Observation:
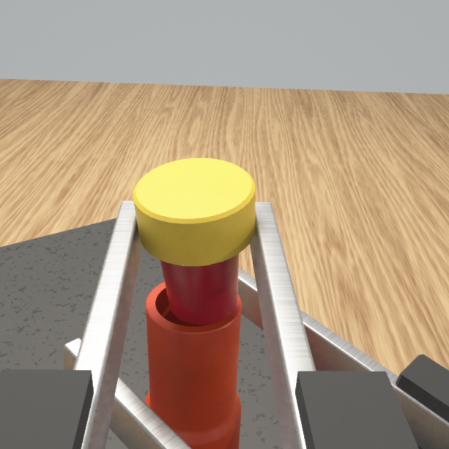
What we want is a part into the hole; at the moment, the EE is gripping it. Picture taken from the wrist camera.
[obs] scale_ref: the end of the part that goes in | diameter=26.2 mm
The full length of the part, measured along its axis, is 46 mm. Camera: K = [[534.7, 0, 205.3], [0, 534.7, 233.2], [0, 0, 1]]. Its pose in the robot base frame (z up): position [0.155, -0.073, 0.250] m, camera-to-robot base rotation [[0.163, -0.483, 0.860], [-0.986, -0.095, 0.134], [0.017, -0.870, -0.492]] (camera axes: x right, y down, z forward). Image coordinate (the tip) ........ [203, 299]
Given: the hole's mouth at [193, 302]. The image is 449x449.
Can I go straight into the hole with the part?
No. Swing the part's top 4° to the right and 7° away from the viewer, pivoting on its tip. Move the part 0.34 cm to the left and 0.11 cm away from the viewer. Then guide it straight in.
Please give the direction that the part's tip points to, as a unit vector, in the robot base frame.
[0.13, -0.06, -0.99]
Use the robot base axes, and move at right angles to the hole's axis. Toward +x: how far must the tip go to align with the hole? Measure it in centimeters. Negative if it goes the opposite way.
0.05
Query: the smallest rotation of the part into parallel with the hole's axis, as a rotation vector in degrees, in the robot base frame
[3, 7, 0]
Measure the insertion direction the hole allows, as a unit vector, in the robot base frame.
[0.00, 0.00, -1.00]
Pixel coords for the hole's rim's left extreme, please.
[155, 301]
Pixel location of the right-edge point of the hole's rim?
[232, 302]
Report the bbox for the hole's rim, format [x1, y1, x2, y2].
[155, 280, 232, 326]
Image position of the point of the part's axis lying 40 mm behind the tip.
[195, 203]
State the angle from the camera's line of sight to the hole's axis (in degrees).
53°
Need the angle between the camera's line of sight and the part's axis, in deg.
47°
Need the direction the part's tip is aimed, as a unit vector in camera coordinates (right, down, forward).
[0.06, 0.81, 0.59]
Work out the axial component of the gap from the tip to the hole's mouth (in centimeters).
0.18 cm
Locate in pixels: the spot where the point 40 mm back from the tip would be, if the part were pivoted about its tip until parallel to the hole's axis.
[205, 196]
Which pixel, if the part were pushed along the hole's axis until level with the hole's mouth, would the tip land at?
[203, 304]
